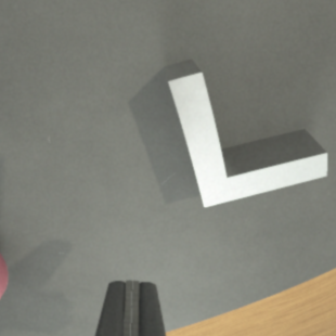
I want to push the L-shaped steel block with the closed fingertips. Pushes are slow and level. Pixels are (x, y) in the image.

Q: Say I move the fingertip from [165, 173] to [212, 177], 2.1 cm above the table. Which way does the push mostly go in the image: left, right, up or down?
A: right

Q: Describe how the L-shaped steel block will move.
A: It slides, and turns counterclockwise by about 15° (seen from above).
